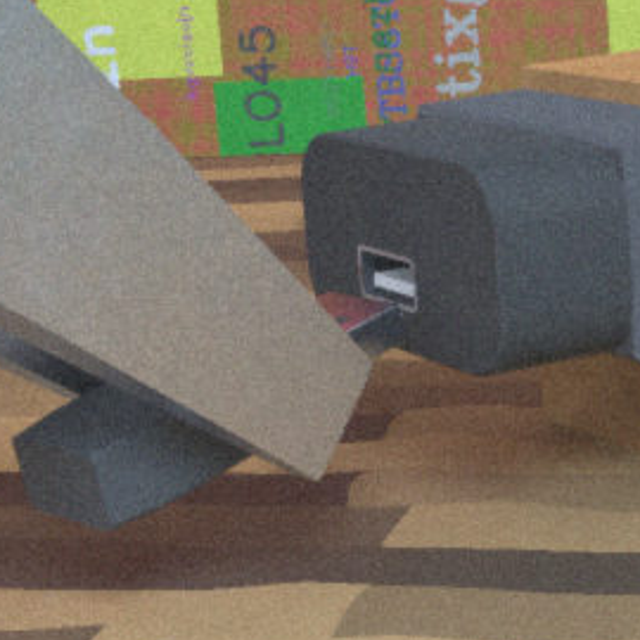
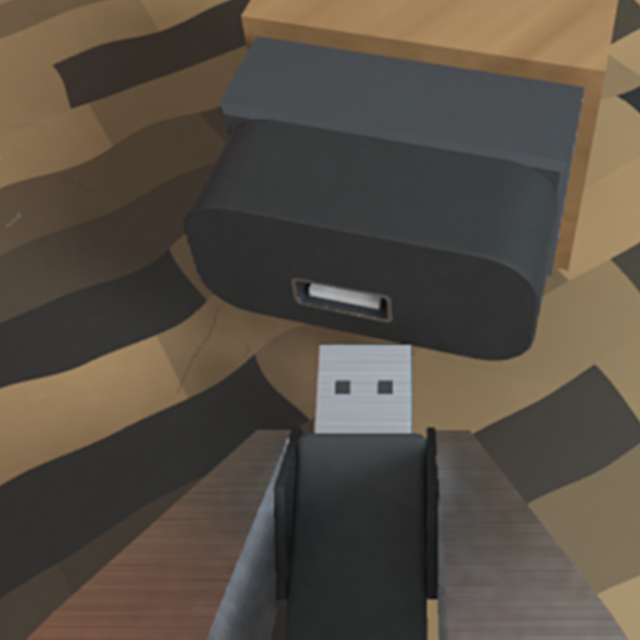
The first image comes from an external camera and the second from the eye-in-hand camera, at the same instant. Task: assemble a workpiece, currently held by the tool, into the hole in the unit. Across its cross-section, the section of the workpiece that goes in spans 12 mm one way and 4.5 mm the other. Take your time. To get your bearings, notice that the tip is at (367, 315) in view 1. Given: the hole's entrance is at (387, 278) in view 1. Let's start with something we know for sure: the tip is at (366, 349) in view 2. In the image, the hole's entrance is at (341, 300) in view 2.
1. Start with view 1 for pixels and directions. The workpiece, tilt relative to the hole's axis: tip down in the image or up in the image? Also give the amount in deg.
15° up
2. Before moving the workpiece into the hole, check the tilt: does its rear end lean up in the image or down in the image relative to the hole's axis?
Down
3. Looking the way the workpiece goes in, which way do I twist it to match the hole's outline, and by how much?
Counterclockwise, 2°
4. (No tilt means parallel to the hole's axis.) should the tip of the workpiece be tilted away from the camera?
no
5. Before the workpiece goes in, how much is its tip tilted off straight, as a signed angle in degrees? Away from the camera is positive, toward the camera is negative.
+11°
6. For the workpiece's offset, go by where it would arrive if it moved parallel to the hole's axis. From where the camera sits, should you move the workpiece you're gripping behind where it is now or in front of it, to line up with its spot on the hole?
Behind
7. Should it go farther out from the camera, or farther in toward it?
Farther out from the camera, 3.9 mm.
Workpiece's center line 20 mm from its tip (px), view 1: (229, 391)
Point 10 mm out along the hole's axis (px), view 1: (306, 292)
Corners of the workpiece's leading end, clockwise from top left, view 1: (327, 290), (400, 302), (409, 340), (337, 327)
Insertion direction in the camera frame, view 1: [0.88, -0.17, 0.44]
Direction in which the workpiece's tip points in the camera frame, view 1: [0.71, -0.40, 0.58]
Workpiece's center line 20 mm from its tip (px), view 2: (361, 509)
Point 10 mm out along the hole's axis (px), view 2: (318, 364)
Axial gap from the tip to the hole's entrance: 5.0 mm
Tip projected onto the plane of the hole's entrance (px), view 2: (376, 318)
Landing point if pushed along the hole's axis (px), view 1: (408, 307)
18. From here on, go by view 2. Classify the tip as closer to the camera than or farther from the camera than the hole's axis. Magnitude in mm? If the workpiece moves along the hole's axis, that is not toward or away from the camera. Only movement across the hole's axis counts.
1.5 mm farther
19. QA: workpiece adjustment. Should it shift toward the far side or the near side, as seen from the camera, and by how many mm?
Near side, 1.5 mm
